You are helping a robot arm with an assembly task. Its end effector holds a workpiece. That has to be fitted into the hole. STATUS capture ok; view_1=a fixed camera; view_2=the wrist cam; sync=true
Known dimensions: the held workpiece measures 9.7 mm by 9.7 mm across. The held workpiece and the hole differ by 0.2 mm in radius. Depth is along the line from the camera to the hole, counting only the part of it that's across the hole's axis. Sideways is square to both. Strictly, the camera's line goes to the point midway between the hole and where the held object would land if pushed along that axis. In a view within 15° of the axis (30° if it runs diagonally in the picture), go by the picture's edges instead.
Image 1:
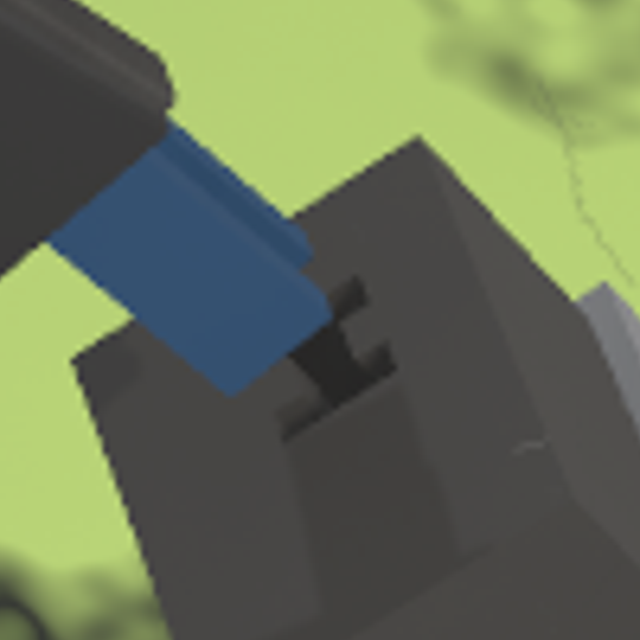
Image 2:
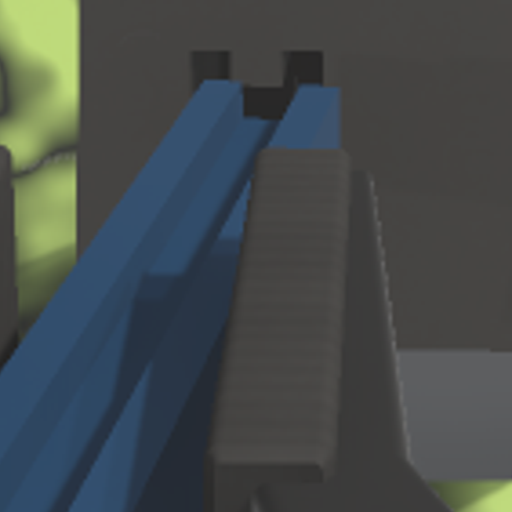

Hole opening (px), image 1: [320, 358]
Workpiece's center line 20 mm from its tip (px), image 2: [204, 273]
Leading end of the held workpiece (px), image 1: [272, 319]
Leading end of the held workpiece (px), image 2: [273, 145]

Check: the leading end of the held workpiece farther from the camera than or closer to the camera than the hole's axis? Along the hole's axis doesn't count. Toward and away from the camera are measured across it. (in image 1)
Closer

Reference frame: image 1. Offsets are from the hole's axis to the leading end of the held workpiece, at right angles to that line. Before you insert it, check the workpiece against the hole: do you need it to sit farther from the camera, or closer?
Farther

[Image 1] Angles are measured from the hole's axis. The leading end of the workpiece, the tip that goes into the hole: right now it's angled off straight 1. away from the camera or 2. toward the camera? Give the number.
2

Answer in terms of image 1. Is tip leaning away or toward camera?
toward
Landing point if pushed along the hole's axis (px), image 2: [280, 116]

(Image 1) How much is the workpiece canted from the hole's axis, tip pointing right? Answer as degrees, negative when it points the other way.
5
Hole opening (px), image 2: [255, 116]
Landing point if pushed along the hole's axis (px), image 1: [327, 376]
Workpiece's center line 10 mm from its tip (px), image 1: [183, 243]
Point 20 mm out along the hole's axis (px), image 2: [232, 194]

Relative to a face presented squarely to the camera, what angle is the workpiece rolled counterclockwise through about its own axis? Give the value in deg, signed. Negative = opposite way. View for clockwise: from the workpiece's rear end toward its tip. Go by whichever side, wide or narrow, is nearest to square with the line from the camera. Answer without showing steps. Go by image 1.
-20
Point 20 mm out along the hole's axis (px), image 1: [180, 212]
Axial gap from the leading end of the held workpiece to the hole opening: 8.0 mm

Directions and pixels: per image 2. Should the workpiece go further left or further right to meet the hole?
left

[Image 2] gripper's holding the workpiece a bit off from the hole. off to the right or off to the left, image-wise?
to the right
